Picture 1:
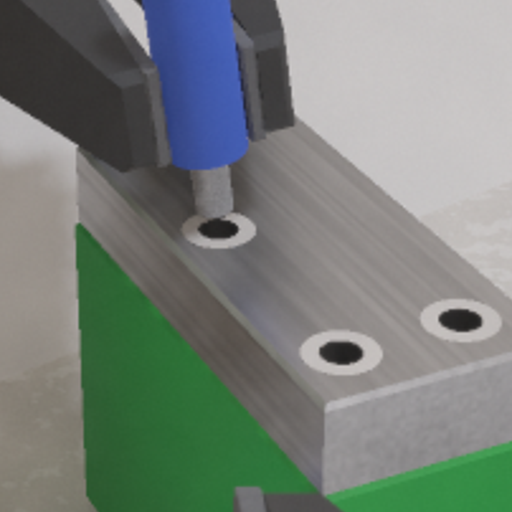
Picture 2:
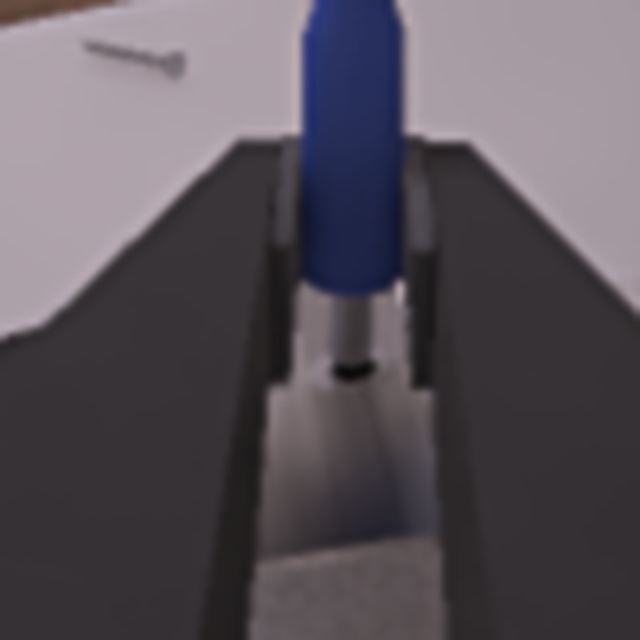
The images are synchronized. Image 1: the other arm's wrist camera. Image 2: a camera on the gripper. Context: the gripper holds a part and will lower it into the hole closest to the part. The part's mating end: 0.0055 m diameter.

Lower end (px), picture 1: (215, 212)
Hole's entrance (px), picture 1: (218, 229)
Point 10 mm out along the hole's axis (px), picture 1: (217, 169)
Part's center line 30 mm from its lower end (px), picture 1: (190, 32)
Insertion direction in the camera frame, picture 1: [0.05, 0.89, 0.44]
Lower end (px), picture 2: (350, 358)
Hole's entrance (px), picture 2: (353, 369)
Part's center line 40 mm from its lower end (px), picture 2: (354, 39)
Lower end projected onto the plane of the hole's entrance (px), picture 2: (352, 375)
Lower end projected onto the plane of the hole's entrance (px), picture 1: (215, 225)
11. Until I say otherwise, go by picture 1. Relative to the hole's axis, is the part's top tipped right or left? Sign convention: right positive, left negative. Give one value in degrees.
-6
